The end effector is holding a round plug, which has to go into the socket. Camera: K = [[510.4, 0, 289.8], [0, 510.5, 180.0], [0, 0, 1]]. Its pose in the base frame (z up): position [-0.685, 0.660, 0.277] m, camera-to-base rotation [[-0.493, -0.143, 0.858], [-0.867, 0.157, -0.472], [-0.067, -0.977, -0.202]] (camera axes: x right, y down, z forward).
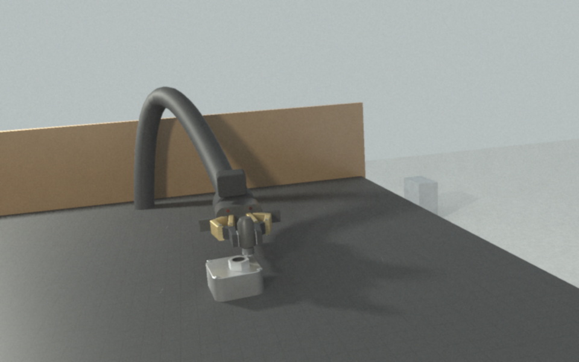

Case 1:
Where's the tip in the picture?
(248, 255)

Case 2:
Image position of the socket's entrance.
(238, 259)

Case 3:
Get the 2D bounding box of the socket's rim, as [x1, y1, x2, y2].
[232, 257, 244, 261]

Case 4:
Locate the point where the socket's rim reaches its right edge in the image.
(244, 258)

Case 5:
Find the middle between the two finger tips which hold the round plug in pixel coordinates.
(247, 239)

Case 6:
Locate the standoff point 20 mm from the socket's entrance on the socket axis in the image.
(237, 244)

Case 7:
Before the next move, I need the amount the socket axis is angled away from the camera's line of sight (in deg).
70

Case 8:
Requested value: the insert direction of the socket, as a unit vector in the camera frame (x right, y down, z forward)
[0.07, 0.98, 0.20]

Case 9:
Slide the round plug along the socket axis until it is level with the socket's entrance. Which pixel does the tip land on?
(248, 255)

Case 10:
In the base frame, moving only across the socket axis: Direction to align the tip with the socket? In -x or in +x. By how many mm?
Hard to tell from this view: somewhere between 7.0 mm -x and 5.0 mm +x. A closer look or another angle would help.

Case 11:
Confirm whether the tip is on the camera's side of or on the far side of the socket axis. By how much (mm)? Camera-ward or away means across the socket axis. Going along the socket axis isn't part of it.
Can't tell exactly from this view: probably between 3.0 mm to the camera's side and 13.0 mm to the far side. A closer look or another angle would help.

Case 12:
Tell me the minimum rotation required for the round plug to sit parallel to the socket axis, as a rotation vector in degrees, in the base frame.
[0, 0, 0]

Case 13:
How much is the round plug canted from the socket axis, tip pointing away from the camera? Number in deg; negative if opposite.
0

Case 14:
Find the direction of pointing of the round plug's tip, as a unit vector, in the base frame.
[0.00, 0.00, -1.00]

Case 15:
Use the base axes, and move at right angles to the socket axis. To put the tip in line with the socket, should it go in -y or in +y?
+y

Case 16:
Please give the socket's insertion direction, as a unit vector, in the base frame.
[0.00, 0.00, -1.00]
